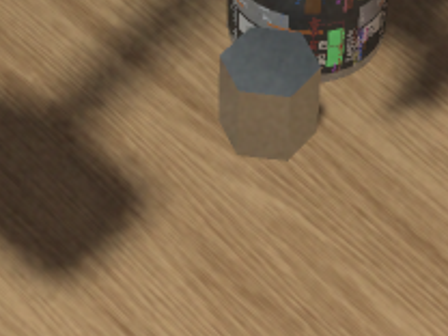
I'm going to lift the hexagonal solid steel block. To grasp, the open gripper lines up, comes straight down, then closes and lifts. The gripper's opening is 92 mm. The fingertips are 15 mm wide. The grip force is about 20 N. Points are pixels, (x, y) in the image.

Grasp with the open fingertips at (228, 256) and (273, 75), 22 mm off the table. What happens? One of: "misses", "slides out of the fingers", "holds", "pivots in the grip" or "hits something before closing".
hits something before closing
